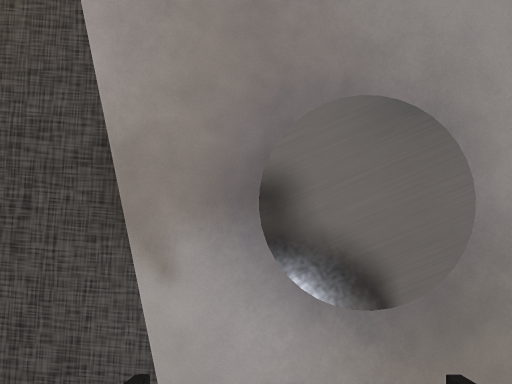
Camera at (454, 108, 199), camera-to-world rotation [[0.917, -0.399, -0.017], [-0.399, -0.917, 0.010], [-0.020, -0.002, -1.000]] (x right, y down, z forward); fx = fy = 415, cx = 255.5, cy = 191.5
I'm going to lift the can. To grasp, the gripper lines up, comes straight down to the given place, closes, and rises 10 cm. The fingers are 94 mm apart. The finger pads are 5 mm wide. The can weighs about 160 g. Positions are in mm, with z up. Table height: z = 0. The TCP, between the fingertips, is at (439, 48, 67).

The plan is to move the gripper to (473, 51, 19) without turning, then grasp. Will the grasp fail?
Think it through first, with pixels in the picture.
Open fingertips: (248, 294) and (466, 294)
Their height above the table: 19 mm
Way in: clear.
The fingers overlap it by 16 mm from their tips.
They meet a corner or a slope.
That's too steep for friction to hold.
Answer: Yes.
